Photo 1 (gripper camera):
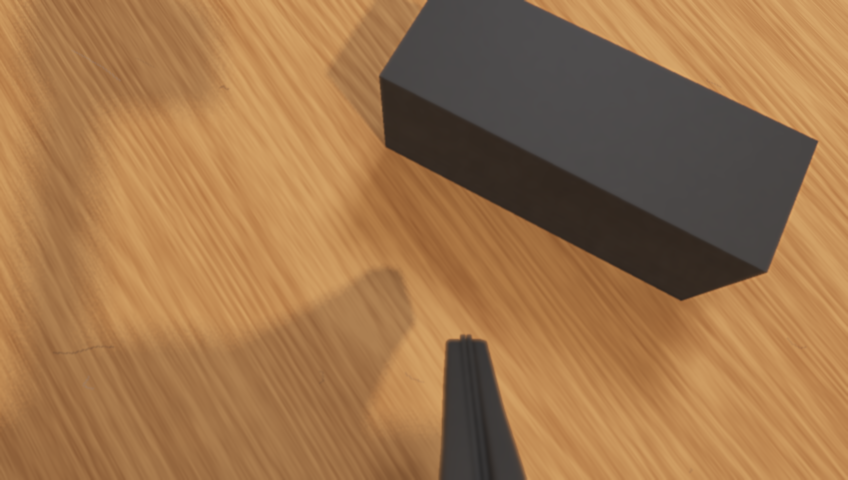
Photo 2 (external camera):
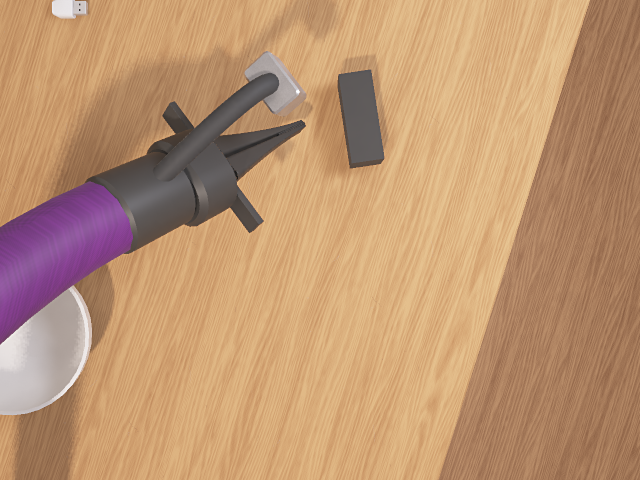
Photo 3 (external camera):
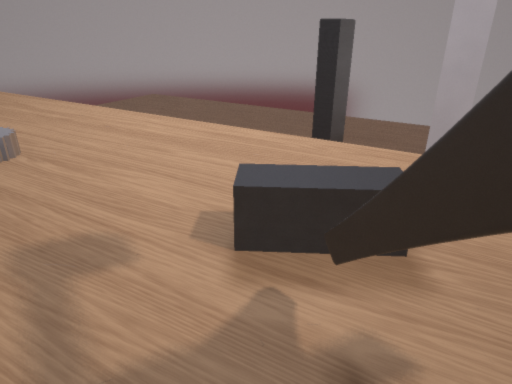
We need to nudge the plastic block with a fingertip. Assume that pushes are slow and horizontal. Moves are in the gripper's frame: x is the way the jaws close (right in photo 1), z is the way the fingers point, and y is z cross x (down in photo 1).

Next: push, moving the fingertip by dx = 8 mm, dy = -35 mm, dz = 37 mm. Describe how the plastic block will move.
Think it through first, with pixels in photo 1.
The push goes from [463, 358] to [502, 99].
In photo 1, it goes mostly up.
The center of mass is at [573, 144]. Projected to the push's height, it's at [589, 120].
The push's line passes left of the center of mass.
Pushing up, left of the center of mass, turns it clockwise.
Answer: It slides, and turns clockwise by about 20° (seen from above).
